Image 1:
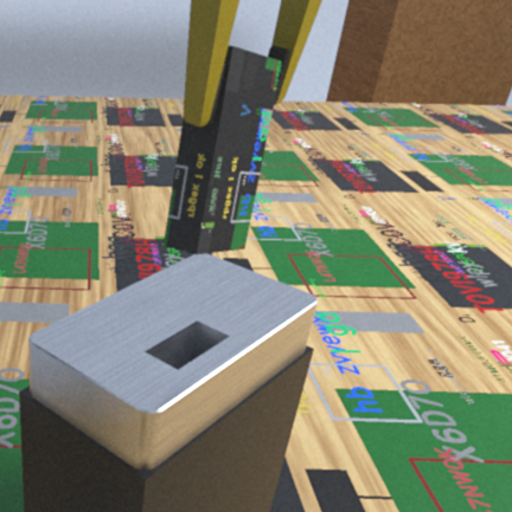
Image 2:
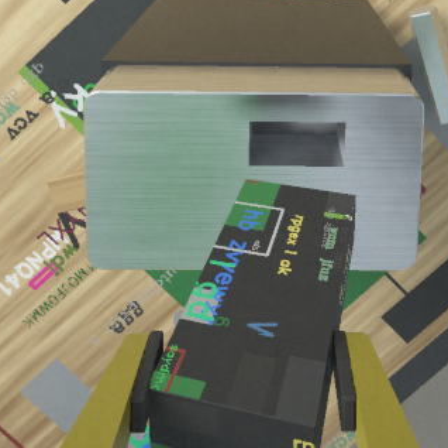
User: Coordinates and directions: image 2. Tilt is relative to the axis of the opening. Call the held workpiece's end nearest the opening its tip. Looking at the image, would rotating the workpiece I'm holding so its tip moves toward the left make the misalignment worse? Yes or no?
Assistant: No

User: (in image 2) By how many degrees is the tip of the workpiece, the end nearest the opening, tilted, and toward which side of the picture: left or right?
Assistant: 14° to the right

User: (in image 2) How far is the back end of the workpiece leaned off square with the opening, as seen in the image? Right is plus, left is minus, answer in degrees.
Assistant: -14°

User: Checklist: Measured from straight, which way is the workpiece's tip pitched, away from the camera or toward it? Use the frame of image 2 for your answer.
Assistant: The tip is pitched 5° toward the camera.

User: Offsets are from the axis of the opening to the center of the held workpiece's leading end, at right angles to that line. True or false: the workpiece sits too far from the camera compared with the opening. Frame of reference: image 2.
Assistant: False
